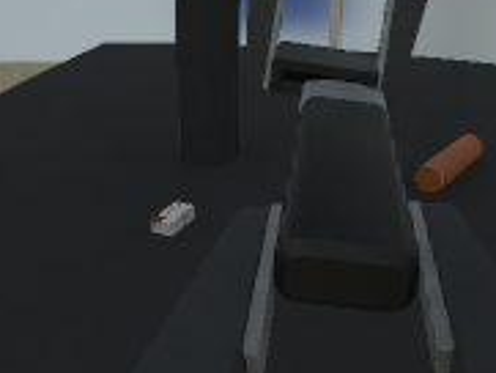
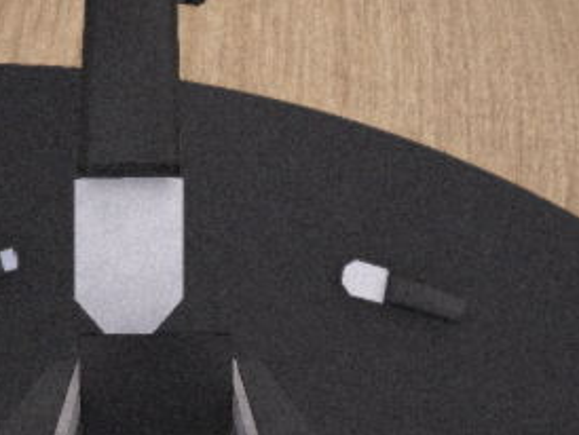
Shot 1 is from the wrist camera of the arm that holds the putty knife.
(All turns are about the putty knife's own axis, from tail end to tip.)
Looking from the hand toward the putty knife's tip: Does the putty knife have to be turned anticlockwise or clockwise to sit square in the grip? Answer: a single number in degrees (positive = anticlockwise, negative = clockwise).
+9.4

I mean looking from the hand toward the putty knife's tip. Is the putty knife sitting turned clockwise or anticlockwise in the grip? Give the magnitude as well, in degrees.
clockwise, 9.4°

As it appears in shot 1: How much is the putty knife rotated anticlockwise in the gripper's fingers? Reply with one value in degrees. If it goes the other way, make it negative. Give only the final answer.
-9.4
